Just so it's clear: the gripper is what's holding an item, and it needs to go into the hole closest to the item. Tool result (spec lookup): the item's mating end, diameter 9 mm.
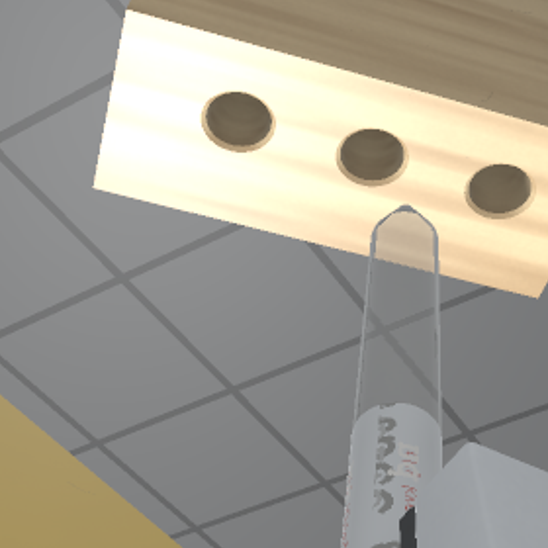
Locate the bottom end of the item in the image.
[405, 211]

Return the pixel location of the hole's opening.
[372, 157]

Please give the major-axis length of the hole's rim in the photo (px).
64

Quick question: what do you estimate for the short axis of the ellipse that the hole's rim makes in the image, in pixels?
51

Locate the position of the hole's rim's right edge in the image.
[404, 158]

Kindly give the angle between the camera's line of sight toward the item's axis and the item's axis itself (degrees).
29

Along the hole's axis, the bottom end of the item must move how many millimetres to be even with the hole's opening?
13.4 mm

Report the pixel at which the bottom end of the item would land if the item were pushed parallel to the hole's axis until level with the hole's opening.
[406, 154]

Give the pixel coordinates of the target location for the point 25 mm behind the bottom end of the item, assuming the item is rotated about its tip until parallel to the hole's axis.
[405, 343]

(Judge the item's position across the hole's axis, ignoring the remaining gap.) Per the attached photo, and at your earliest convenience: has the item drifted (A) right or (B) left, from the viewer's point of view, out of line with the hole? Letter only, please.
A

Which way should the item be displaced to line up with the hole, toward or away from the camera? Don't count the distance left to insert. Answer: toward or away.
away

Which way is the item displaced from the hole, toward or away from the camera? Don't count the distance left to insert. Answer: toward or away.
toward

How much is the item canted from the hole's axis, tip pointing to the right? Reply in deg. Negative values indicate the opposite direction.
1

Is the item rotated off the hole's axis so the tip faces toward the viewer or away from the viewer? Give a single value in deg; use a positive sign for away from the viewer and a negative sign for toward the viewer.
10

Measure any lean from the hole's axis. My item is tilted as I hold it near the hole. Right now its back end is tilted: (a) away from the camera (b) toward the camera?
b
